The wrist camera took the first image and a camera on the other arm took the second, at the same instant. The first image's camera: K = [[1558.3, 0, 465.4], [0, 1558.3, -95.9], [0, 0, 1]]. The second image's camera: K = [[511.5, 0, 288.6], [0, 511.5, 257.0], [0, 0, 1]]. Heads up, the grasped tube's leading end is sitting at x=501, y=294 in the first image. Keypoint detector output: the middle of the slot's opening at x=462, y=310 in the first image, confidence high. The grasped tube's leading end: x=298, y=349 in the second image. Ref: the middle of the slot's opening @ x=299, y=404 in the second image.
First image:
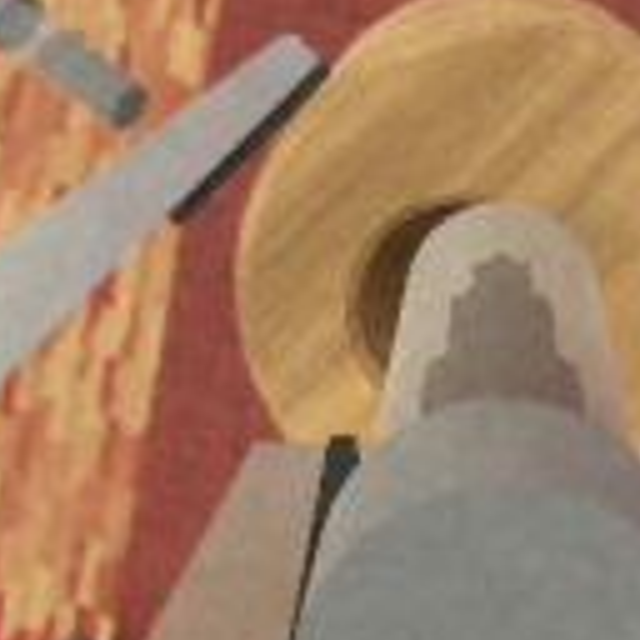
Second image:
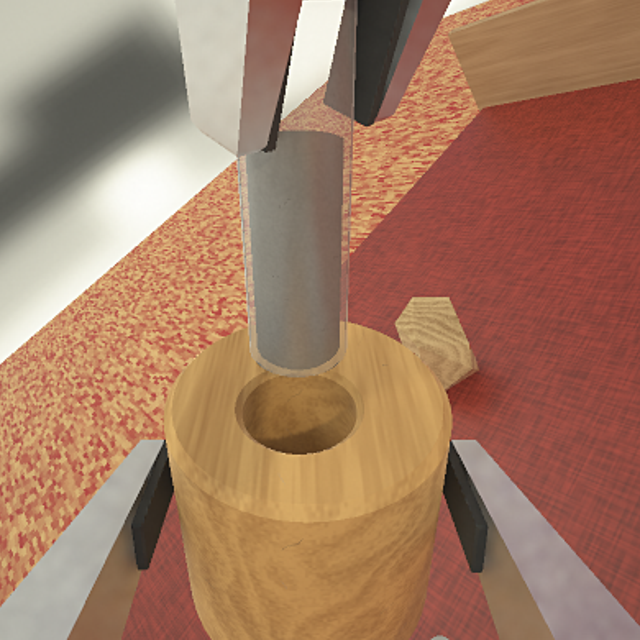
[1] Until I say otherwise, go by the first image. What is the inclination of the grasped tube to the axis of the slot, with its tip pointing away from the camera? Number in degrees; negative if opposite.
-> 0
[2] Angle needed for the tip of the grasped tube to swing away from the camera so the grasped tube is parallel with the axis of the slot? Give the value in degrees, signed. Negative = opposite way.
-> 0
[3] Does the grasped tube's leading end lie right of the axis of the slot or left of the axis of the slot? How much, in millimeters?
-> right, 4.6 mm
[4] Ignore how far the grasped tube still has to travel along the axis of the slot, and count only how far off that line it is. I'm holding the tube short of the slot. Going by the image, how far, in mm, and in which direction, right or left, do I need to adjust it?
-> 4.6 mm, left
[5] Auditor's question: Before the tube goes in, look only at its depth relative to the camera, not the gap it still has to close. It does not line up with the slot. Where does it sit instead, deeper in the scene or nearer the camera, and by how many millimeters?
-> Nearer the camera, 5.1 mm
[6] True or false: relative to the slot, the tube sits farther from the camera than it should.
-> False
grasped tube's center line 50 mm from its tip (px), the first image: x=502, y=463
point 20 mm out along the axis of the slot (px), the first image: x=458, y=364
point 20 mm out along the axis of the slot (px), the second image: x=298, y=330
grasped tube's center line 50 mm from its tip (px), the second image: x=294, y=128
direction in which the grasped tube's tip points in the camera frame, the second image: [0.02, 0.90, 0.43]
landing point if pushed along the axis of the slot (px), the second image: x=298, y=384
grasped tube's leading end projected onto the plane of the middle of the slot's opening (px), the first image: x=501, y=271
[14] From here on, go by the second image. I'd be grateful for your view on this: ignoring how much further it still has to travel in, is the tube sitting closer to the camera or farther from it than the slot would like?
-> farther
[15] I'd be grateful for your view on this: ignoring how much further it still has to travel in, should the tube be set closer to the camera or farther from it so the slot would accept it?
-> closer
